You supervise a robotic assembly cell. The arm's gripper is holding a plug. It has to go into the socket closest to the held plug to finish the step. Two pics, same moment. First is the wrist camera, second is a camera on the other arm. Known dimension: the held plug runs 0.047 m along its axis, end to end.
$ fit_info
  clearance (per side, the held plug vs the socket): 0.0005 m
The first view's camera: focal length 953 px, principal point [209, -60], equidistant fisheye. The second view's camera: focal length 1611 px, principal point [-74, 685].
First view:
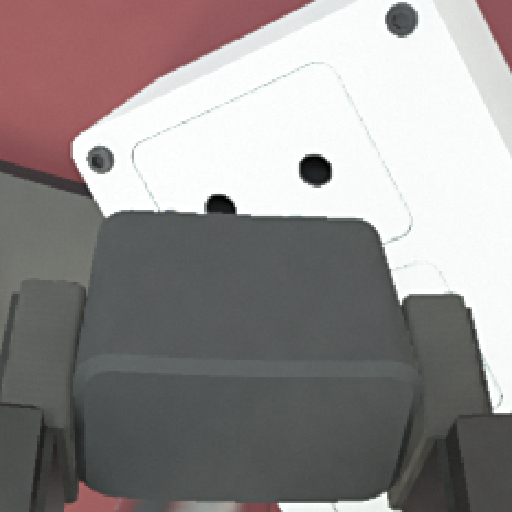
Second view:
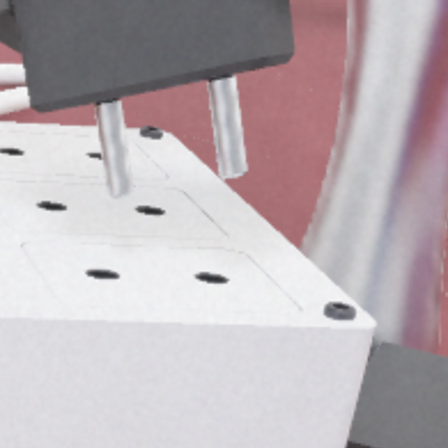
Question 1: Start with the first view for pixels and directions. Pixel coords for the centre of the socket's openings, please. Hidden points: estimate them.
[266, 190]

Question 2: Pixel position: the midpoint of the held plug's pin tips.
[233, 221]

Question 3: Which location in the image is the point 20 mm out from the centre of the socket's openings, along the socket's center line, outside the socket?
[228, 241]

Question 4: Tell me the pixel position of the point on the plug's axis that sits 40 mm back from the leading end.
[242, 401]

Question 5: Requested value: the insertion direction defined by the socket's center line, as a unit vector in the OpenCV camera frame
[0.34, -0.15, 0.93]

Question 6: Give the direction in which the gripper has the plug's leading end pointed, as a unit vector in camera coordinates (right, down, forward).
[-0.01, -0.29, 0.96]

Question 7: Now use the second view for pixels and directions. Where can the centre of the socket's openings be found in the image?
[157, 276]

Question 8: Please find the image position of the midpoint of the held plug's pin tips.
[176, 187]

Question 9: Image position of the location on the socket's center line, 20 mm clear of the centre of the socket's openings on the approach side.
[178, 155]

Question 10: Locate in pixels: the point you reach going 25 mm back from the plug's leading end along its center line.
[154, 23]

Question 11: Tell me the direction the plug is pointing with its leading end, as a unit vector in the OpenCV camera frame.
[0.19, 0.93, 0.31]

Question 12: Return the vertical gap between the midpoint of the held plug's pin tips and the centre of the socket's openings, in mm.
15.3 mm

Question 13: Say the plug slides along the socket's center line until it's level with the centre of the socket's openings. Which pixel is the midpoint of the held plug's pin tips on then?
[160, 279]

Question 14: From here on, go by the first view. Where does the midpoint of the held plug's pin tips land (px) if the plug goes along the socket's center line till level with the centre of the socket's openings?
[262, 183]

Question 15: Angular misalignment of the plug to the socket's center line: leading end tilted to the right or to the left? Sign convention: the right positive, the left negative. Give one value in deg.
-20

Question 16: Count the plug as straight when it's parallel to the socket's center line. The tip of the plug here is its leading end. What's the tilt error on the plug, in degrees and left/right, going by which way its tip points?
20° left

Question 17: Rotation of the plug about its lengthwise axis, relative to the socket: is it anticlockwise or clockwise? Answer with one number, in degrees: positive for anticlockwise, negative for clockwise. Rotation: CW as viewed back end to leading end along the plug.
-35

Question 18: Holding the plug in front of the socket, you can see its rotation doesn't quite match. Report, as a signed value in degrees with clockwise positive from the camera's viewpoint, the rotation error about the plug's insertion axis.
+35 degrees

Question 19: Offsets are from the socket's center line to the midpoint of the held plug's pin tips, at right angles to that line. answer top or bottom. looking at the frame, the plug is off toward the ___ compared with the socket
top

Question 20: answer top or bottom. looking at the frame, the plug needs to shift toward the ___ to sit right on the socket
bottom

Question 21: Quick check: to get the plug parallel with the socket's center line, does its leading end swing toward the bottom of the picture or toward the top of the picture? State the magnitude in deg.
down, 8°

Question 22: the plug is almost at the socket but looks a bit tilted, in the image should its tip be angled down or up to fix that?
its tip should be angled down.
